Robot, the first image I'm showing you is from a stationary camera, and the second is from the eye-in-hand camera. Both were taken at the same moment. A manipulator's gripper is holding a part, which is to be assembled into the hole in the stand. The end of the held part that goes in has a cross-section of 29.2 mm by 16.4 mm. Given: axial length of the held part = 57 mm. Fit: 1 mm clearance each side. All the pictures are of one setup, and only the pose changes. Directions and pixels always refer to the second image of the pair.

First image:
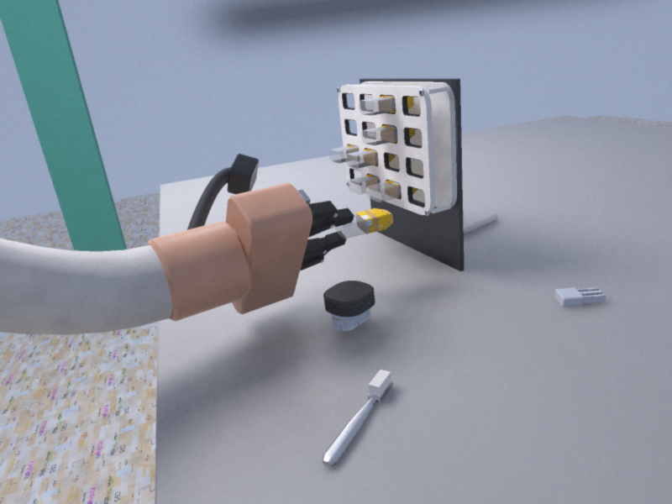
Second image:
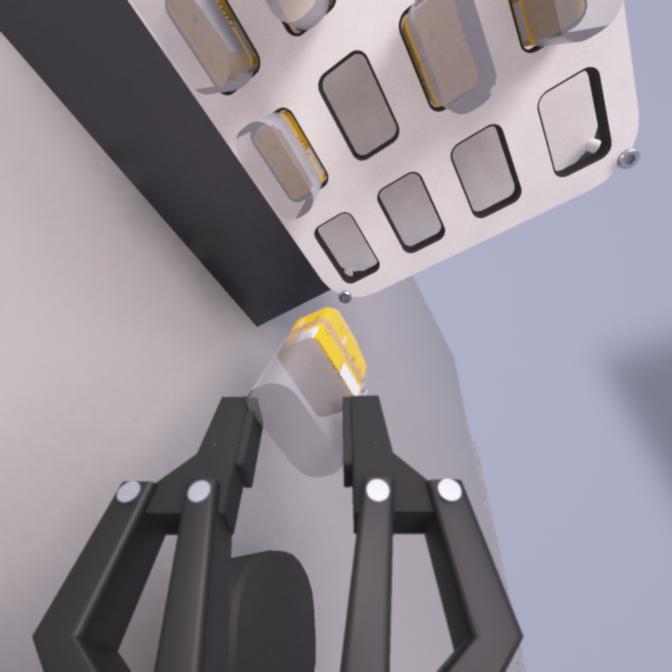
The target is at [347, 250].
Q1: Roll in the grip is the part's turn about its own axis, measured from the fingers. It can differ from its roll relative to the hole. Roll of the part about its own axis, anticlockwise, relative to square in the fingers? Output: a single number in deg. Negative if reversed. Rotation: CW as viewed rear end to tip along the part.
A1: 28.9
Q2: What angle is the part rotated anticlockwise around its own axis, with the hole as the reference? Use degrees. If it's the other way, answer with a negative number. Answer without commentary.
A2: -1.0
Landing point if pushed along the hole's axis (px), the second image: [344, 279]

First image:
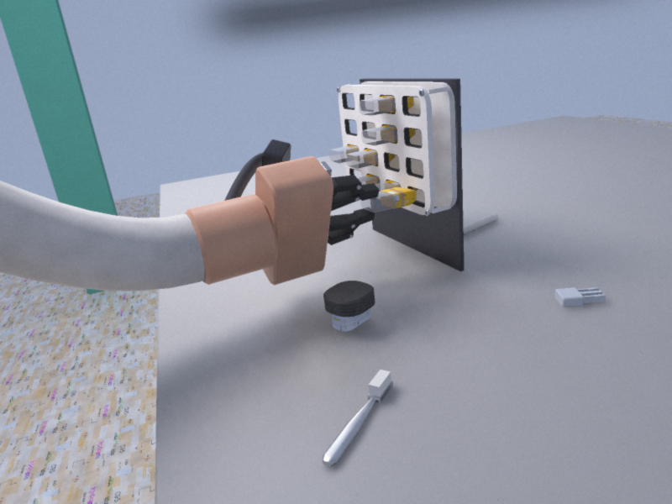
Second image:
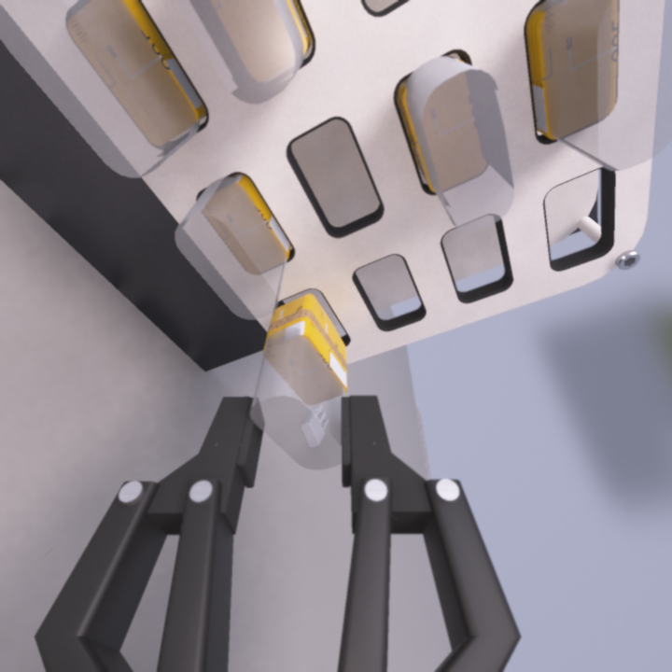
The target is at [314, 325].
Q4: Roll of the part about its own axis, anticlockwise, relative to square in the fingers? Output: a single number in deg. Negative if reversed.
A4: 26.9
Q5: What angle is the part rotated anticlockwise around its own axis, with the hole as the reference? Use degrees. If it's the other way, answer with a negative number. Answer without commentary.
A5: 1.9
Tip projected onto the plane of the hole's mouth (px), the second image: [312, 313]

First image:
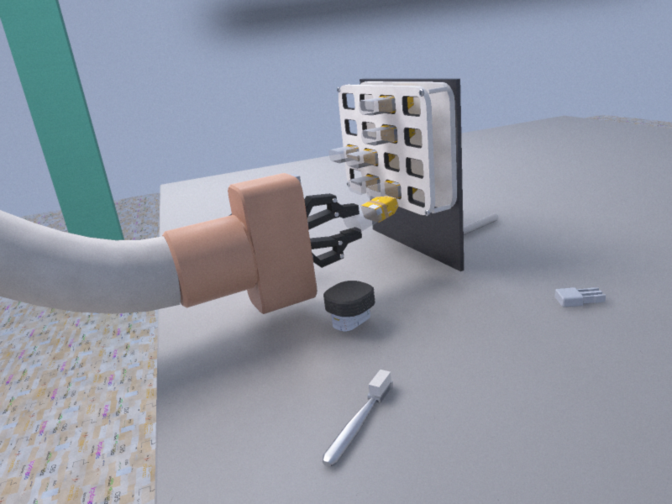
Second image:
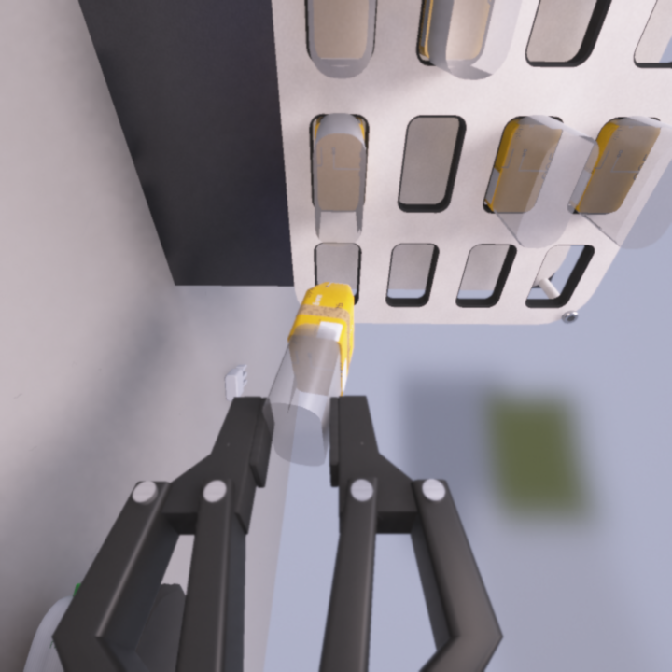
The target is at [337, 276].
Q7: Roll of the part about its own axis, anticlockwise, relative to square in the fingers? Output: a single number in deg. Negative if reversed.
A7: 0.5
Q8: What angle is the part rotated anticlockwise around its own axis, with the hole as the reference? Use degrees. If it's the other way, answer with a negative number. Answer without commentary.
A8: 1.5
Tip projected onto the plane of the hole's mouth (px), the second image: [336, 264]

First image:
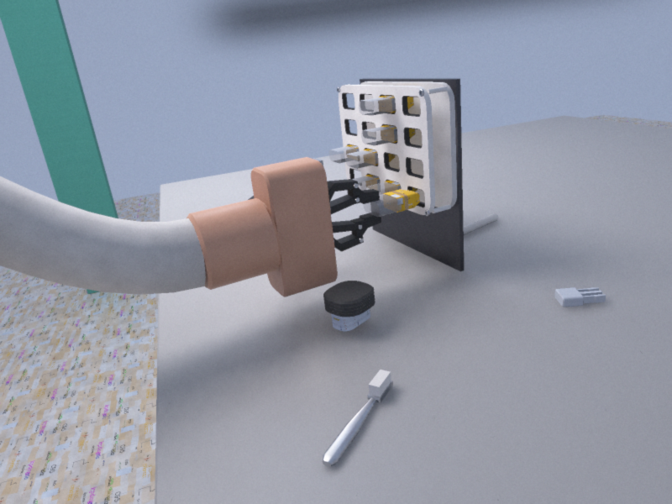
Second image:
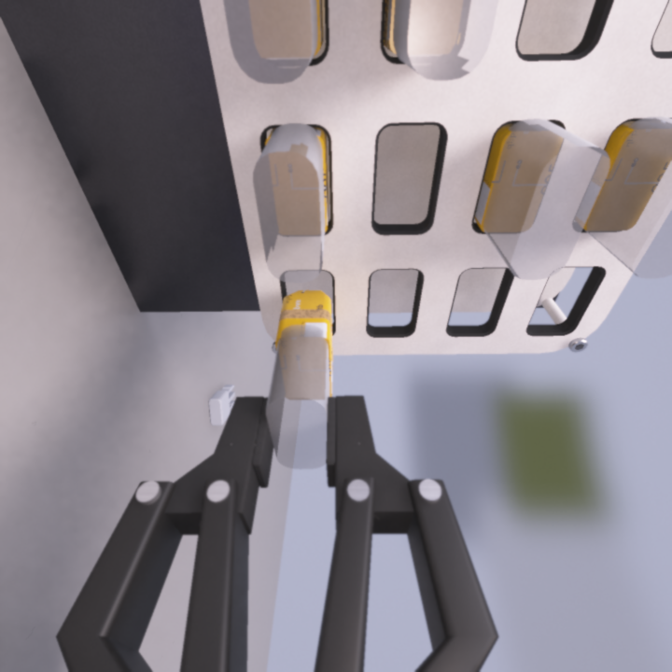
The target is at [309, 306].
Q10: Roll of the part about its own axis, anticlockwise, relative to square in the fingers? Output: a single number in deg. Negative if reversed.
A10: 0.0
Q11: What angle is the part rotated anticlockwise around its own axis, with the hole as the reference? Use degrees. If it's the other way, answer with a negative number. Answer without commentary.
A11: 0.0
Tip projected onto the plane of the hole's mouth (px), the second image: [311, 307]

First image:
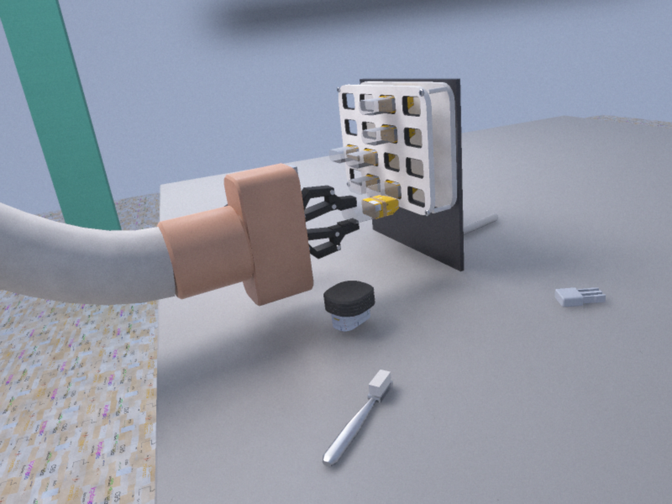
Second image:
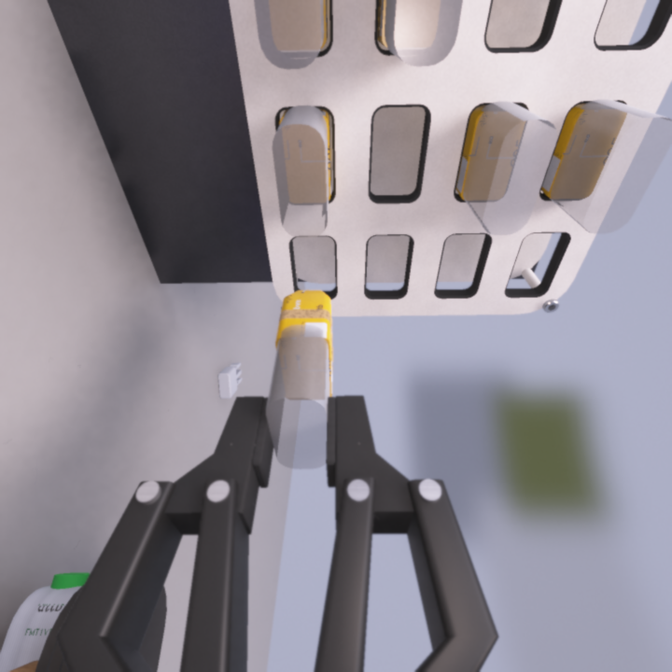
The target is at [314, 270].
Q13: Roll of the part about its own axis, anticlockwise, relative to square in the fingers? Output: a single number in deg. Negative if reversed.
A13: 0.0
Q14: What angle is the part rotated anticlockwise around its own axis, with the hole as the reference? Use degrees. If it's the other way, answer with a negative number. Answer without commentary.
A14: 0.0
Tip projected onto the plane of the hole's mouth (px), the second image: [314, 270]

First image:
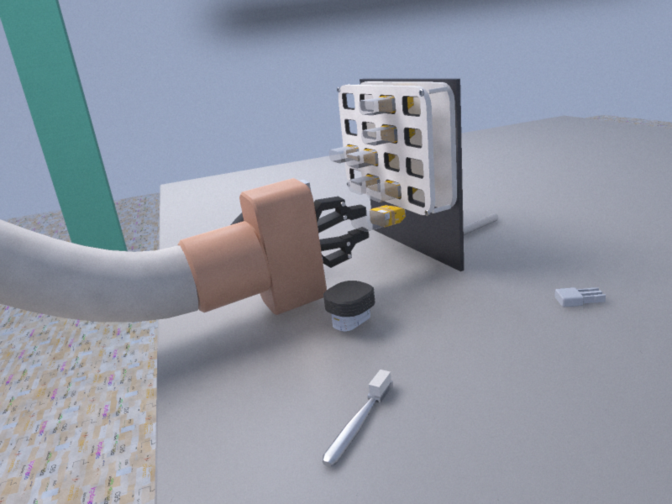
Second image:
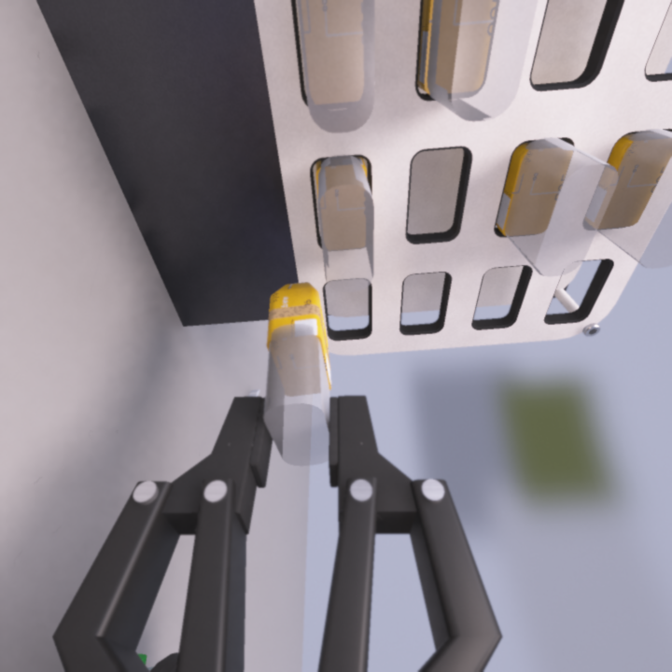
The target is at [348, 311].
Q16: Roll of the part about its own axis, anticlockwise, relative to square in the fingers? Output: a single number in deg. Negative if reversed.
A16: 5.1
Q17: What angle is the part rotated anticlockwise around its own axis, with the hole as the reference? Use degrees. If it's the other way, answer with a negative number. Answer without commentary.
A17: 2.6
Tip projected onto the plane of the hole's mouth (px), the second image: [301, 284]
